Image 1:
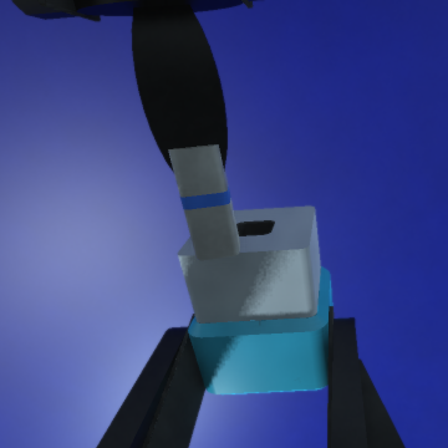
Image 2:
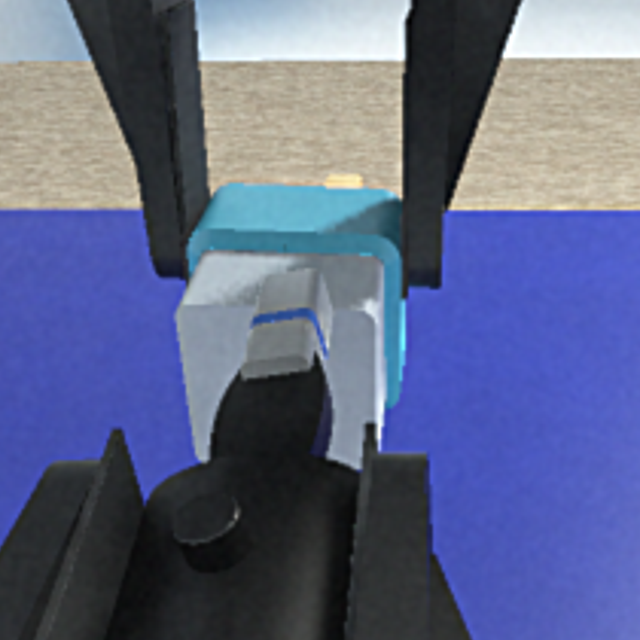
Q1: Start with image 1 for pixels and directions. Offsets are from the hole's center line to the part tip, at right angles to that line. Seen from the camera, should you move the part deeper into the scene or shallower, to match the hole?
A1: Deeper
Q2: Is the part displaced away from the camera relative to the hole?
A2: No
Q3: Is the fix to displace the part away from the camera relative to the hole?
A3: Yes
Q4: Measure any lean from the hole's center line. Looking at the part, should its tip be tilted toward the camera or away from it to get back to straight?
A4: away
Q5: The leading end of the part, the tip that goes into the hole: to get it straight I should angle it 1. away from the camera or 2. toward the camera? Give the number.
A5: 1
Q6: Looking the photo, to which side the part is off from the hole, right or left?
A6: Left
